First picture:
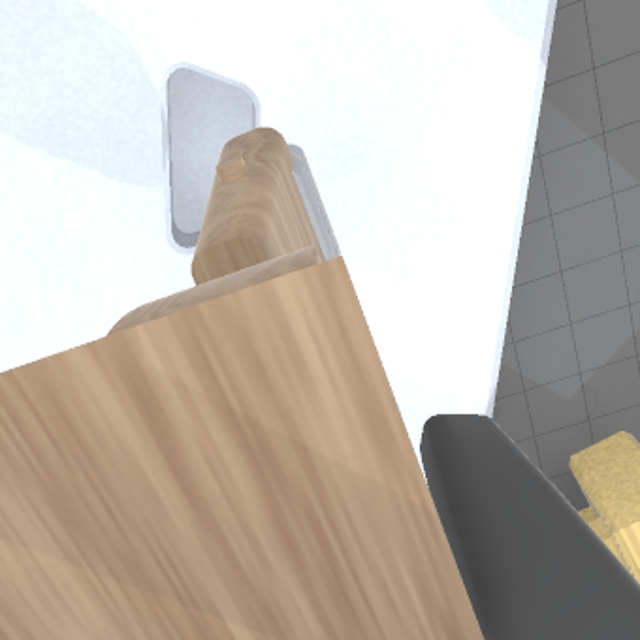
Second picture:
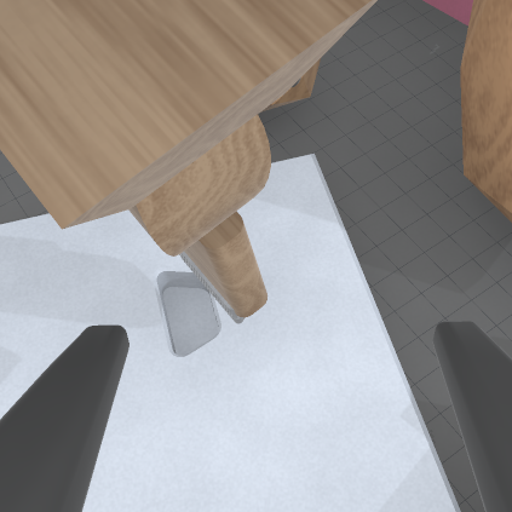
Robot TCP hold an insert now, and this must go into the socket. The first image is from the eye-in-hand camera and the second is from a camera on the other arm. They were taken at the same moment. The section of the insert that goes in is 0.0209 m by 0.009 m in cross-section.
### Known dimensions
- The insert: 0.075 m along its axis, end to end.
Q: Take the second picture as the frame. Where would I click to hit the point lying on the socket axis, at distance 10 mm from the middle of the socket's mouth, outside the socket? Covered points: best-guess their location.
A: (180, 284)
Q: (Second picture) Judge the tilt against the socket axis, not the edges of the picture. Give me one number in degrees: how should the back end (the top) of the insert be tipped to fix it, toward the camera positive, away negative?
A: -7°
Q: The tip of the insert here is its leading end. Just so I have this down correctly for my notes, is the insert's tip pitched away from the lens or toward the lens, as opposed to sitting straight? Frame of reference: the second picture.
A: Away
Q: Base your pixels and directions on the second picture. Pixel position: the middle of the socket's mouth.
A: (187, 306)
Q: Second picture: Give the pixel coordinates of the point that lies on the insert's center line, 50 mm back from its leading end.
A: (158, 128)
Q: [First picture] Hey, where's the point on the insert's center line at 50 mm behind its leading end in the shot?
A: (254, 433)
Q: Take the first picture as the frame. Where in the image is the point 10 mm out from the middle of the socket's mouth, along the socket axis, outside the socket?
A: (211, 180)
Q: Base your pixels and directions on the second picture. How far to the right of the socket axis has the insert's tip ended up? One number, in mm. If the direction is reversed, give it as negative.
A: +9.8
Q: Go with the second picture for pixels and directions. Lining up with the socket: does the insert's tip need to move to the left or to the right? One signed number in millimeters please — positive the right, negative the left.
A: -9.8
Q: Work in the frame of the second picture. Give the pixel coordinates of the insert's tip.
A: (226, 282)
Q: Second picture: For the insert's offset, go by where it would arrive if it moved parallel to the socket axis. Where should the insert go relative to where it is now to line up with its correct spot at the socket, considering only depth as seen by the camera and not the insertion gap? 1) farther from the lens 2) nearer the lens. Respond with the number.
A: 1
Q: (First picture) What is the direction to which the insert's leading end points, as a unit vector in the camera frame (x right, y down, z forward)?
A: [0.12, -0.61, 0.78]
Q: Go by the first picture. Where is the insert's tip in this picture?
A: (289, 206)
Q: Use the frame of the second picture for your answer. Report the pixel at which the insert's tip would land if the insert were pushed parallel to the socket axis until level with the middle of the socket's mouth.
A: (231, 307)
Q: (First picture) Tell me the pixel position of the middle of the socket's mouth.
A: (211, 163)
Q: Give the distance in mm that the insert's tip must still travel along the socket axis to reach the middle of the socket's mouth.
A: 11.1 mm
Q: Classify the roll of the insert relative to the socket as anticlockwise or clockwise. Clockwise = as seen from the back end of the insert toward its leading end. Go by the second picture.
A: Anticlockwise
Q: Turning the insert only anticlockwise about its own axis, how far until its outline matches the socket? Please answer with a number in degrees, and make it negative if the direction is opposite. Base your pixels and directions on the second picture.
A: -22
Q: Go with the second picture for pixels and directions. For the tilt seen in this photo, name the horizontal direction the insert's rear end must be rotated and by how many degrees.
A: Right, 7°
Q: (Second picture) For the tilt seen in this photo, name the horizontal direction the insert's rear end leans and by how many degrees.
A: Left, 7°
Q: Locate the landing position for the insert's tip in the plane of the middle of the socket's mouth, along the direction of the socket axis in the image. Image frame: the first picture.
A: (284, 185)
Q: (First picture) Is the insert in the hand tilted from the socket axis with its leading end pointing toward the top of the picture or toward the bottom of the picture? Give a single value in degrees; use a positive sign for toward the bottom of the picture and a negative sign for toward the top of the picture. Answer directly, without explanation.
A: -7
